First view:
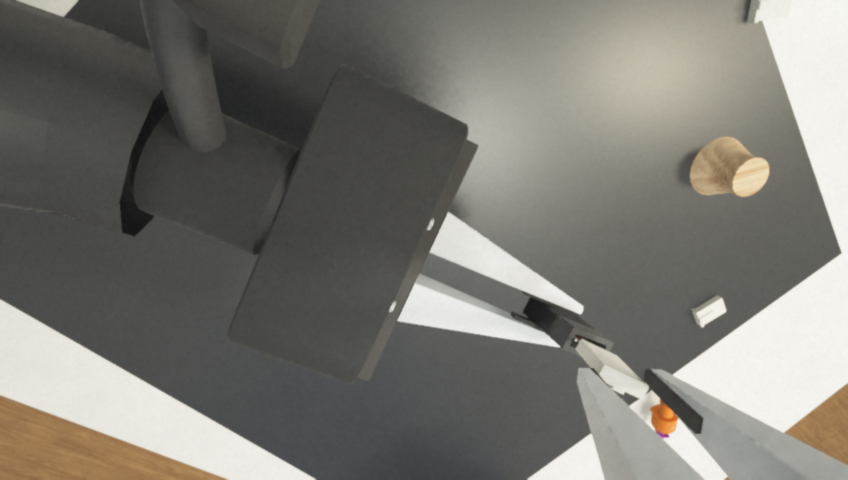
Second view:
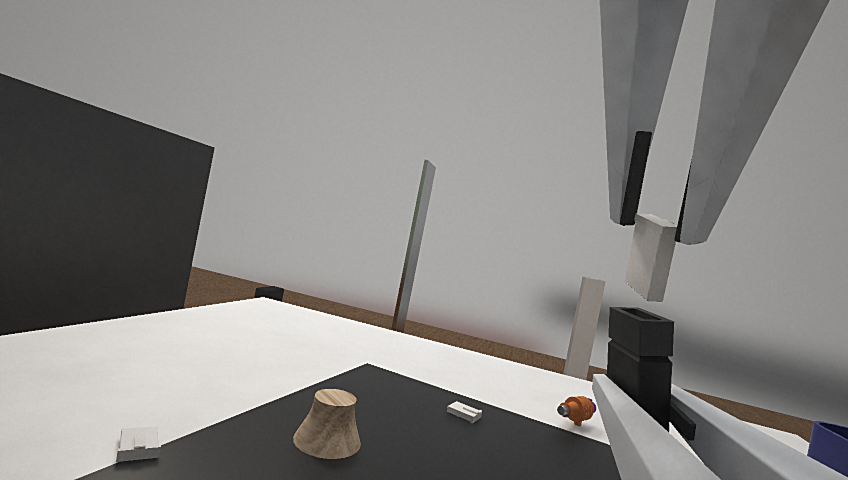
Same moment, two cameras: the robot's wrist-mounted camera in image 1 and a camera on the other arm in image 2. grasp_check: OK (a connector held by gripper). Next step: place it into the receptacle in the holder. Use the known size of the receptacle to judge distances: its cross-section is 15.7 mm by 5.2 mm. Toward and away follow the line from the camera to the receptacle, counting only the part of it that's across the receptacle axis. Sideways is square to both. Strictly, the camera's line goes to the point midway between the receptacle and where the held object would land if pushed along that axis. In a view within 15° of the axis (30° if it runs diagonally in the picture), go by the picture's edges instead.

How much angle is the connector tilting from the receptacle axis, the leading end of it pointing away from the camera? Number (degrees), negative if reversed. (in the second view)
11
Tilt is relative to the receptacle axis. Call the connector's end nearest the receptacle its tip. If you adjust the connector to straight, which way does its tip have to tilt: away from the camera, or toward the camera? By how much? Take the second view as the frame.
Toward the camera, 11 degrees
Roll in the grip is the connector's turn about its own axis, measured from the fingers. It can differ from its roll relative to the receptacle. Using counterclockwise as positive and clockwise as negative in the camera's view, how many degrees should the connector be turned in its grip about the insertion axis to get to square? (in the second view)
+24°
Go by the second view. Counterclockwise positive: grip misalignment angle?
-24°
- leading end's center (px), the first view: (596, 352)
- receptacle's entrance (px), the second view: (639, 313)
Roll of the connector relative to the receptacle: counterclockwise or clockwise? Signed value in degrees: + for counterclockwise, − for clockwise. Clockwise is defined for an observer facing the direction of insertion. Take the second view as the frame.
-1
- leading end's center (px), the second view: (642, 291)
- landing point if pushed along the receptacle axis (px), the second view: (641, 315)
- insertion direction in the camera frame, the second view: [-0.03, 1.00, 0.03]
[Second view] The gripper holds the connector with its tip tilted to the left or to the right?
The tip is tilted to the left.
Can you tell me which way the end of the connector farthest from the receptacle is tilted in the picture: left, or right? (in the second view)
Right
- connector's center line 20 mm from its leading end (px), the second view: (655, 224)
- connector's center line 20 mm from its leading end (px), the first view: (621, 380)
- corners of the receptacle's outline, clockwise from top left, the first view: (575, 333), (607, 345), (600, 357), (569, 345)
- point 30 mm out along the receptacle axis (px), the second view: (643, 212)
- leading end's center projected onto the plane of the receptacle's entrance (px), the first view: (584, 343)
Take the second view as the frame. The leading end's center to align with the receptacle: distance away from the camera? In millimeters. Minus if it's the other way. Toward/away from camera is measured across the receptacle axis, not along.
2.1
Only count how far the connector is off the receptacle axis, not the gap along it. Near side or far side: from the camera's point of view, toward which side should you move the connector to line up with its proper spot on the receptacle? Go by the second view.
Far side
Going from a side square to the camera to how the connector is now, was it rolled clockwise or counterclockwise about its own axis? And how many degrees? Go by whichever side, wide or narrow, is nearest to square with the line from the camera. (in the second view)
counterclockwise, 28 deg
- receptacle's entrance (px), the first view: (588, 345)
